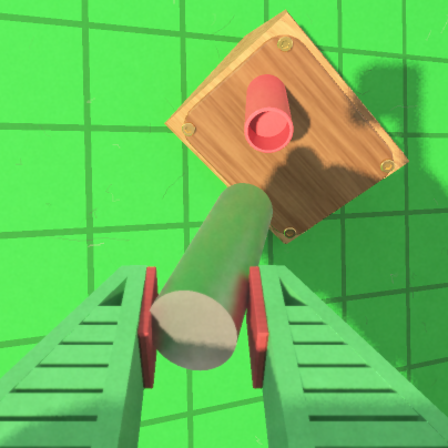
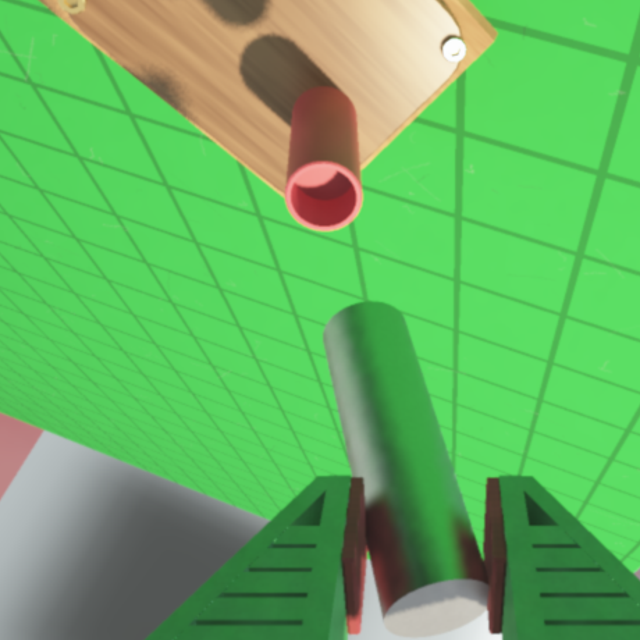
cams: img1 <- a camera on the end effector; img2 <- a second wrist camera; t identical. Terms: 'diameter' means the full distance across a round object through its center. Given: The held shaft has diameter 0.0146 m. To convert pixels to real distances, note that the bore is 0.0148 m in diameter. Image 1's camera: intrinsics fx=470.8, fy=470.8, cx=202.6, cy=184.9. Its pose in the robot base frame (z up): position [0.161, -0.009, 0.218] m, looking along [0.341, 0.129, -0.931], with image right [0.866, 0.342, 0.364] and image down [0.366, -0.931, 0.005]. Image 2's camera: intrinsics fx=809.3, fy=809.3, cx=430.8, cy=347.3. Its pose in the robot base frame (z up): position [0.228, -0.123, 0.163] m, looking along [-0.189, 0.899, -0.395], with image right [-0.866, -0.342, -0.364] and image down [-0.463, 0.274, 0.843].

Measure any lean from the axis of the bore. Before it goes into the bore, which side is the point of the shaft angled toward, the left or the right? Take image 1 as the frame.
It's angled toward the right.
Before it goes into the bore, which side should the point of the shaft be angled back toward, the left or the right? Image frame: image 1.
It should be angled back toward the left.
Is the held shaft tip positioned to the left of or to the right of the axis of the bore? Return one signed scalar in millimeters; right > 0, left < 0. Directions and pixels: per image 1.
-7
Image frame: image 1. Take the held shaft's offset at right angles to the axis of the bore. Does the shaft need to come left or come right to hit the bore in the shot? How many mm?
Right, 7 mm
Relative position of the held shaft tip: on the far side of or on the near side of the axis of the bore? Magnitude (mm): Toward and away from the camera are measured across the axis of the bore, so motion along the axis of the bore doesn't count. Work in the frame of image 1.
far side, 1 mm
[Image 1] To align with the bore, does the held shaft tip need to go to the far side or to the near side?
near side
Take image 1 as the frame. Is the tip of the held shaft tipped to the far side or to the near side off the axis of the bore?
far side
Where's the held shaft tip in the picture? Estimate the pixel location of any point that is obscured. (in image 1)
(244, 210)
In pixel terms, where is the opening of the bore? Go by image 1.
(268, 131)
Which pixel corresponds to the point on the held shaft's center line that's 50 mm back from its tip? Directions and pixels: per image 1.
(193, 325)
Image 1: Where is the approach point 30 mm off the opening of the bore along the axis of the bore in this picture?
(271, 166)
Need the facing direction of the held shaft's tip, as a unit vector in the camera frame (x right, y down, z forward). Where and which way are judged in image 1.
[0.24, -0.32, 0.92]
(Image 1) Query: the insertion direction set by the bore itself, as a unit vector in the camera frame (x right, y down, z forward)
[0.10, -0.46, 0.88]
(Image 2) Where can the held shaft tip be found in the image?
(364, 333)
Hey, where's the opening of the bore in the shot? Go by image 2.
(323, 197)
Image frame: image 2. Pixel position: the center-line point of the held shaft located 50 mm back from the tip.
(436, 598)
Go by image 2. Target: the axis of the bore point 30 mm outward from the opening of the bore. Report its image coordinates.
(323, 269)
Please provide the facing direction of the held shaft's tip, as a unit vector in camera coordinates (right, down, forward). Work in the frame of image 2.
[-0.24, -0.70, 0.67]
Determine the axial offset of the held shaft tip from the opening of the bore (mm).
54 mm
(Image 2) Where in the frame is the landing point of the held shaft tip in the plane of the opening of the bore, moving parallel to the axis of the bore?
(356, 189)
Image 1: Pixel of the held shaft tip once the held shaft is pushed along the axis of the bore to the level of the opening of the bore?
(247, 134)
